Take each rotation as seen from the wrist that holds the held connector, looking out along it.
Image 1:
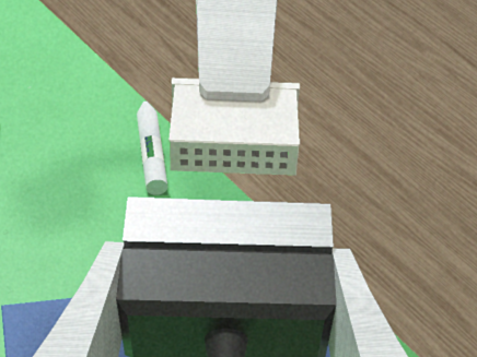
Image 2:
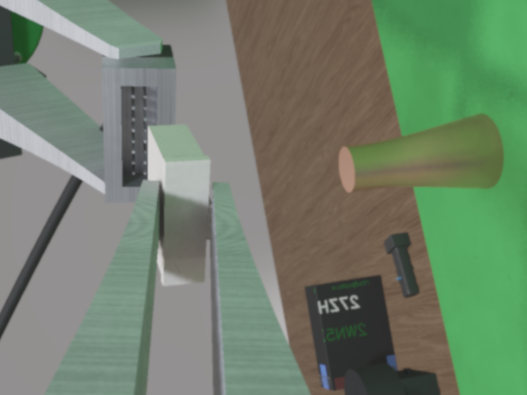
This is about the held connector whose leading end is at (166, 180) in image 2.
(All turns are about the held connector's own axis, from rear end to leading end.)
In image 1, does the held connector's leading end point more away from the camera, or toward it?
Toward

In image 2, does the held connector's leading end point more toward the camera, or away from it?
Away
